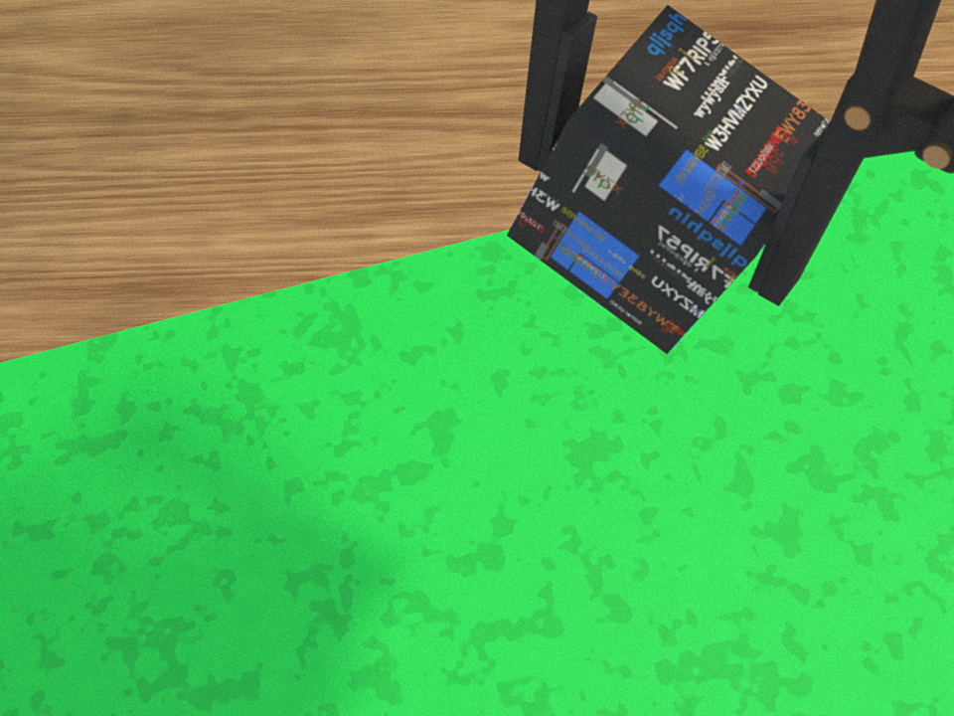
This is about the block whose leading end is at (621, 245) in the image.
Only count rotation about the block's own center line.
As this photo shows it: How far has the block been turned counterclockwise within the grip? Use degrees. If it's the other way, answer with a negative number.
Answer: -14

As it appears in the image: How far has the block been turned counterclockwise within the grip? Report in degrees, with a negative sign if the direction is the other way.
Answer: -14

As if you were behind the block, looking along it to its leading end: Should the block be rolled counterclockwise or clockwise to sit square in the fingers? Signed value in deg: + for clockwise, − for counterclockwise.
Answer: 14

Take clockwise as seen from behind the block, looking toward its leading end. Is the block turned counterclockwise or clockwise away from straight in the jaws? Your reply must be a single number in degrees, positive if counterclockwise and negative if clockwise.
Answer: 14
